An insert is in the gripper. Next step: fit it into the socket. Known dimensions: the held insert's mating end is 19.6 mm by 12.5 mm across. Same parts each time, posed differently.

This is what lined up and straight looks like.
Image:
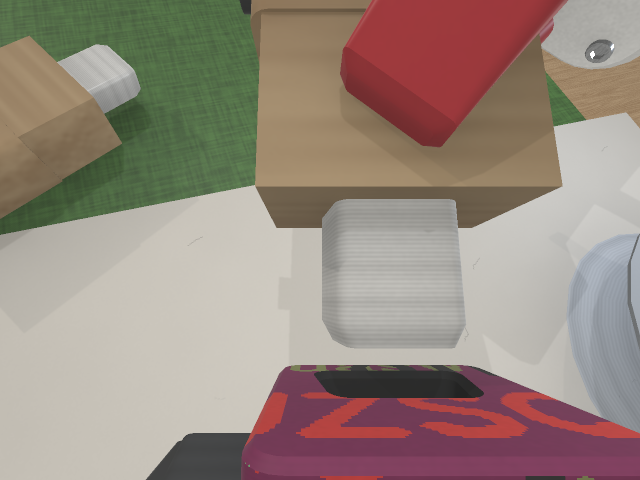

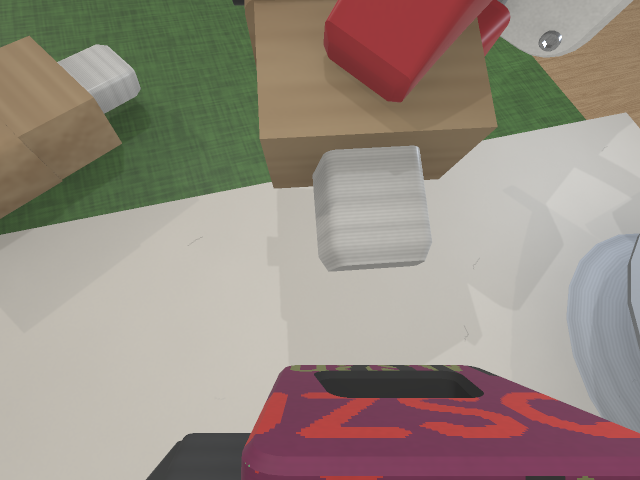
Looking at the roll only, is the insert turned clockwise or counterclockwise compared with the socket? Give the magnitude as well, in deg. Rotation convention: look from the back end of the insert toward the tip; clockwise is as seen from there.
Counterclockwise, 2°

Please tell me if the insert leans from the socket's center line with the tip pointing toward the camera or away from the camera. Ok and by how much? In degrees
Away, 1°

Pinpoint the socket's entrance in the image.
(395, 382)

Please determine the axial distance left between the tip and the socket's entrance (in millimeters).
16.7 mm
